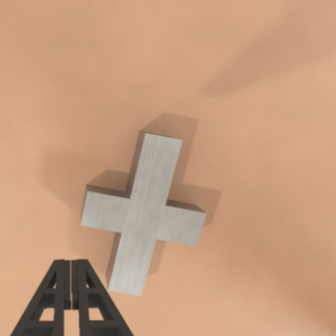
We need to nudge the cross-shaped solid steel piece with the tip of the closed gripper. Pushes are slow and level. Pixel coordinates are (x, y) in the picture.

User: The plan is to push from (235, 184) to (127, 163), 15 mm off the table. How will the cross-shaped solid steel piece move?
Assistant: It slides, and turns counterclockwise by about 35° (seen from above).
